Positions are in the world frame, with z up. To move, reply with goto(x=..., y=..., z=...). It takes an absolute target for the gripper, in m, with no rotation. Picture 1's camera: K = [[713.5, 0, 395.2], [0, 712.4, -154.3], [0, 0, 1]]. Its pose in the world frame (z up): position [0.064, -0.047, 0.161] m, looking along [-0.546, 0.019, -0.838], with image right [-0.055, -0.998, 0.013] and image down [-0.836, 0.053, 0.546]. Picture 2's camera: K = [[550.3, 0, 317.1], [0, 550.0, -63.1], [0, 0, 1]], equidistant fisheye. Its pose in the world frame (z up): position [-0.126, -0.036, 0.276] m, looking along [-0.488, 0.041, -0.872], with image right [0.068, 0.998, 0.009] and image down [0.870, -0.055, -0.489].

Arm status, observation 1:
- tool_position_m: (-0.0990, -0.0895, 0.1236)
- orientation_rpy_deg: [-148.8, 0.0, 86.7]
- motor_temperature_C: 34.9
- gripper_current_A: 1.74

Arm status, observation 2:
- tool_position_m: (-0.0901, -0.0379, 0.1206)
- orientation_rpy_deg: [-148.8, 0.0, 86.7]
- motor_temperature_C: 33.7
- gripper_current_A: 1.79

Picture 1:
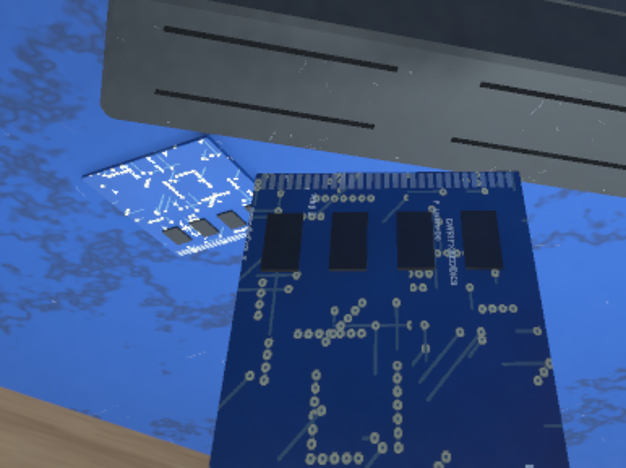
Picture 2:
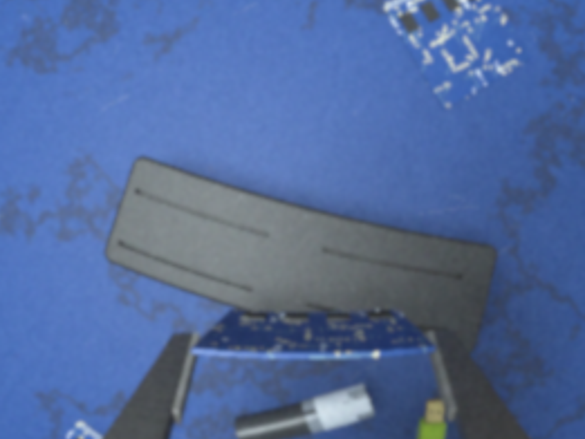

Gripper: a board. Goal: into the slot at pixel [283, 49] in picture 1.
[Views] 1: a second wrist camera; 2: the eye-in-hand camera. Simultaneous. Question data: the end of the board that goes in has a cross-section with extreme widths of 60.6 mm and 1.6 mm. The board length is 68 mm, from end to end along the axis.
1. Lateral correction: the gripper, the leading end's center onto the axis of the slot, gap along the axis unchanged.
goto(x=-0.0795, y=-0.0117, z=0.1206)
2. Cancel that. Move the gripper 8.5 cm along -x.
goto(x=-0.1751, y=-0.0379, z=0.1206)
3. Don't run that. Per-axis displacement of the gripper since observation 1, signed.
(0.0089, 0.0516, -0.0030)
